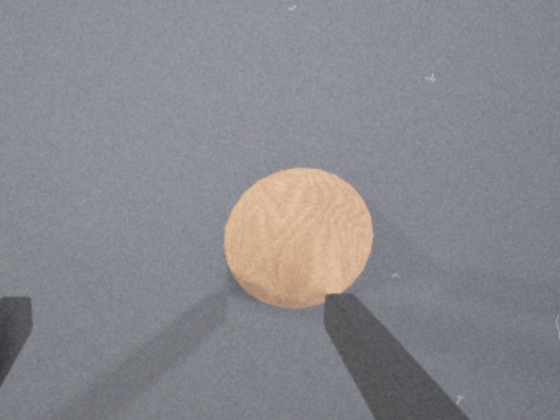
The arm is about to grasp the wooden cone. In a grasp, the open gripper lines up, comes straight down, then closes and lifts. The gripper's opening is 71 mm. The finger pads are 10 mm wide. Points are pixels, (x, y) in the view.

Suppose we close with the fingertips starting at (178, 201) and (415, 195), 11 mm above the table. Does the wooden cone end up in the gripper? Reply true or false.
false
